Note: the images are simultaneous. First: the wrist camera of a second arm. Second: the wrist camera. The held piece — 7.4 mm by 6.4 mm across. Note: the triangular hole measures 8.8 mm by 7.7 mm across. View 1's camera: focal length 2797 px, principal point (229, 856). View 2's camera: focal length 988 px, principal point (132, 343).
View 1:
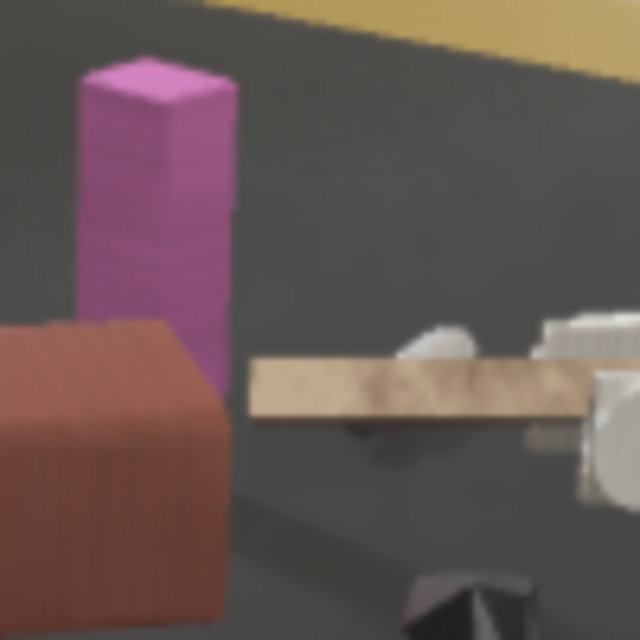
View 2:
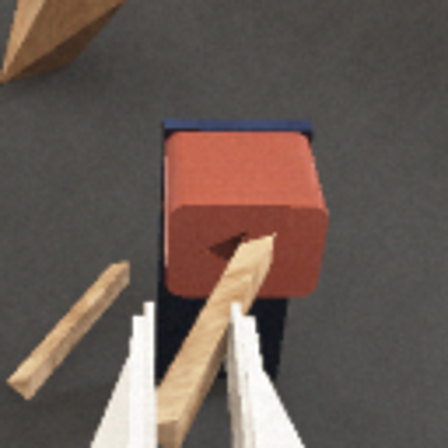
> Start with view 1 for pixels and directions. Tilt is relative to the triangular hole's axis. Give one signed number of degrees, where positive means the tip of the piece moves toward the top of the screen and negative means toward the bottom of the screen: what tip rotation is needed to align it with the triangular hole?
-4
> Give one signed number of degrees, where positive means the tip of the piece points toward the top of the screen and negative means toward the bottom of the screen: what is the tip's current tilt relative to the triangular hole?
4
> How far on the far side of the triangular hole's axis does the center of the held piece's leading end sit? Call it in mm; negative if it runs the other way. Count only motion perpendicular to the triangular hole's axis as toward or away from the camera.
2.6
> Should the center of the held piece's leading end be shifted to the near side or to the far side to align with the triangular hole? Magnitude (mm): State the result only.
Near side, 2.6 mm
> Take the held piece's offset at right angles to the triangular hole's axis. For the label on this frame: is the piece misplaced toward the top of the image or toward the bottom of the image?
Top
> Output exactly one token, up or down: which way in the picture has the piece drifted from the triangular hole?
up
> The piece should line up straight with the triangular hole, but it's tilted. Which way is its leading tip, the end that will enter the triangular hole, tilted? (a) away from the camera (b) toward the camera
a
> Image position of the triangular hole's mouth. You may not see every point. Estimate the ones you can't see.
(196, 475)
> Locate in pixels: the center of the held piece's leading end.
(252, 400)
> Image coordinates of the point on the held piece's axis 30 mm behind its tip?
(546, 400)
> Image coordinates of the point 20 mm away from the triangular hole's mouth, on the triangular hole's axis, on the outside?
(384, 463)
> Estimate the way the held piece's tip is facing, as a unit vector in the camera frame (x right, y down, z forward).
[-0.99, -0.02, 0.11]
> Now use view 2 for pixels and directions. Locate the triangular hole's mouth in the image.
(230, 251)
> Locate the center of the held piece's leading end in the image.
(261, 248)
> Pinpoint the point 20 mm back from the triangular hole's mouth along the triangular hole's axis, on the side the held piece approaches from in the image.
(237, 313)
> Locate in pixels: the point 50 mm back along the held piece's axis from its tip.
(179, 403)
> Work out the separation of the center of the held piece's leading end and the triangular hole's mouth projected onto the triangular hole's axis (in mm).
7.0 mm
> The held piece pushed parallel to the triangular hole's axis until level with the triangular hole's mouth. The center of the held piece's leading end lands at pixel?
(258, 228)
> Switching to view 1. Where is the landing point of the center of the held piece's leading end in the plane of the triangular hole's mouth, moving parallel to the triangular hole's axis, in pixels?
(186, 404)
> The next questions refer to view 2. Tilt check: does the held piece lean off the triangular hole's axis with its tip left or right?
Right
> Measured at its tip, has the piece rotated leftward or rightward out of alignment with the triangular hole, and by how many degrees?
Rightward, 19°
